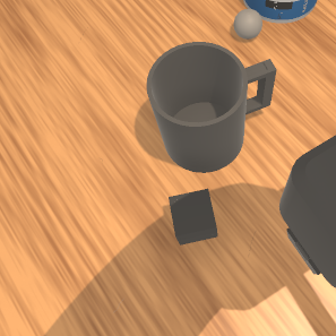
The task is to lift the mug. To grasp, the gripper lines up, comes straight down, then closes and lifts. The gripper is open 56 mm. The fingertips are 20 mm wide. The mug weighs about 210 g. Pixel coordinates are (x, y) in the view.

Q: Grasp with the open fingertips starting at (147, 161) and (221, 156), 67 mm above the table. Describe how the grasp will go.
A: The fingers miss it, and close on air.
